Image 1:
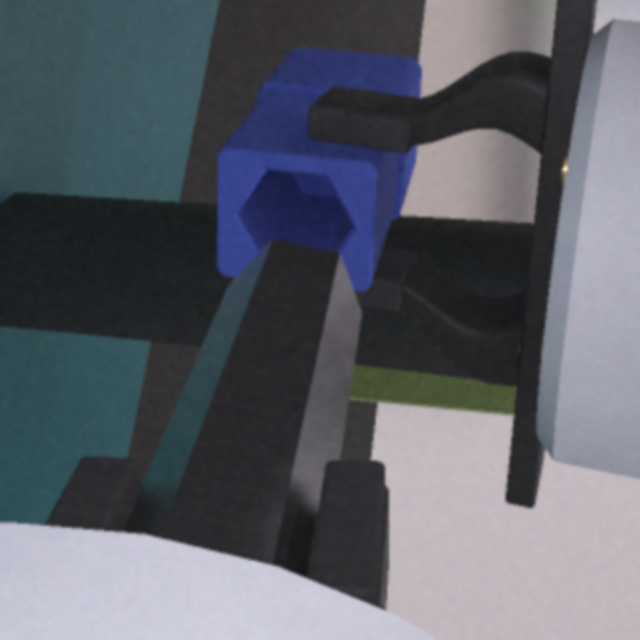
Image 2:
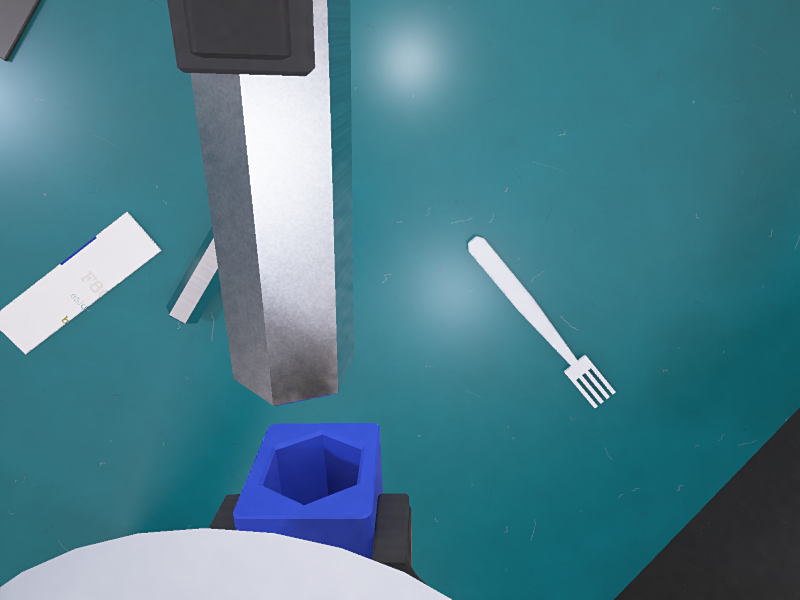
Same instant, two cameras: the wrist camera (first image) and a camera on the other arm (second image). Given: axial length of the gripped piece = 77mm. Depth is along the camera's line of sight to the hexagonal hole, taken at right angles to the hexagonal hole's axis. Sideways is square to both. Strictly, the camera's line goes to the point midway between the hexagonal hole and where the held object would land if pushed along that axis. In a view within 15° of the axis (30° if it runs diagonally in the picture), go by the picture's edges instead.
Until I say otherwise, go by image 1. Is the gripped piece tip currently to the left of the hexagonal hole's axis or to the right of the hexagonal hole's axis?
Right
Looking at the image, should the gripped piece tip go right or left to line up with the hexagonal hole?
Left
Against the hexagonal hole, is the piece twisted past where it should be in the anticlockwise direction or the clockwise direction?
clockwise
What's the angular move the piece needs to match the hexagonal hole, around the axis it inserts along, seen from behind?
9 degrees counterclockwise
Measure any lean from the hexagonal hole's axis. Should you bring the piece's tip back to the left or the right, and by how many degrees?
The right, 4°
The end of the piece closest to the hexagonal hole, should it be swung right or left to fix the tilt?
It should be swung right.
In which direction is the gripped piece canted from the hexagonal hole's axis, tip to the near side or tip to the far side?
Far side
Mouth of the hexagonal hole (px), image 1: (294, 221)
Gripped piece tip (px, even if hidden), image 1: (296, 295)
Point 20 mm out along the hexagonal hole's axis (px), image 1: (266, 275)
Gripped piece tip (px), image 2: (296, 373)
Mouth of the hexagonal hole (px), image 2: (313, 463)
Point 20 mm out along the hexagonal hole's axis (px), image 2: (304, 379)
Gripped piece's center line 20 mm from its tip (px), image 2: (288, 270)
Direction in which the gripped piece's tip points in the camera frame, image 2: [-0.03, 0.88, 0.47]
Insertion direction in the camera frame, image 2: [0.03, 0.92, 0.38]
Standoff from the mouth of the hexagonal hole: 25.0 mm
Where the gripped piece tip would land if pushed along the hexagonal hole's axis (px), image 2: (309, 484)
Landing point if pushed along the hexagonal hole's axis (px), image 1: (328, 224)
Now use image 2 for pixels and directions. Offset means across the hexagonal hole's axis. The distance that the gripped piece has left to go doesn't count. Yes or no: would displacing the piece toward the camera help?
No
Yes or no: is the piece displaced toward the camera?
Yes
